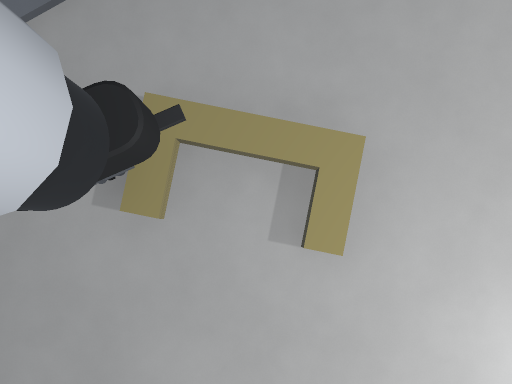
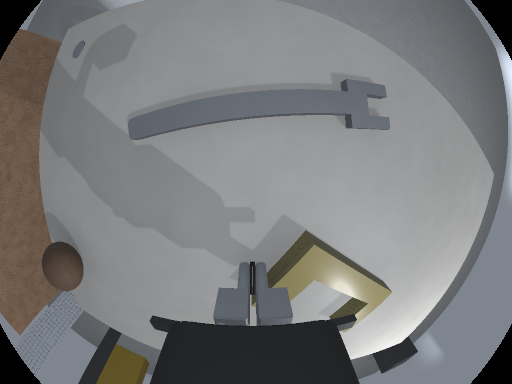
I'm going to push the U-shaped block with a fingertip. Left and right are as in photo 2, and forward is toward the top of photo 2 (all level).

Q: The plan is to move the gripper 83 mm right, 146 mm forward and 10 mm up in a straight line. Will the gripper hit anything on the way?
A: No
